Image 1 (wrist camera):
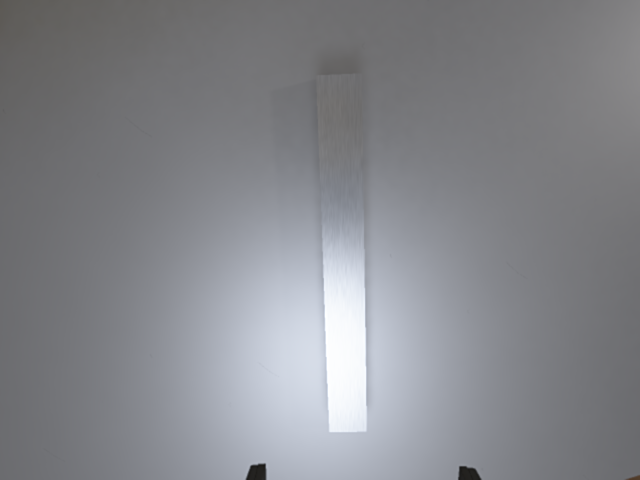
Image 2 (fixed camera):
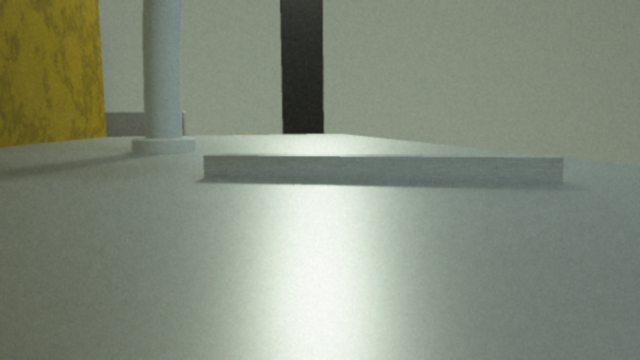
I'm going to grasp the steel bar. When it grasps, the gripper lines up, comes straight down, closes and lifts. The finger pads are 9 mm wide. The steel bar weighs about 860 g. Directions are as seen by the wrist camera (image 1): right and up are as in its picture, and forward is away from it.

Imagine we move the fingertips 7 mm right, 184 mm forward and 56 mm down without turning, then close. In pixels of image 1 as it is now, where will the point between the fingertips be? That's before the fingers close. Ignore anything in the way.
(347, 413)

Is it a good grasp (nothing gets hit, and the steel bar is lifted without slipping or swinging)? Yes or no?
No

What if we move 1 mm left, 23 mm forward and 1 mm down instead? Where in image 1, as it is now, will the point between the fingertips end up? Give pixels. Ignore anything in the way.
(352, 443)

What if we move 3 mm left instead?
(351, 475)
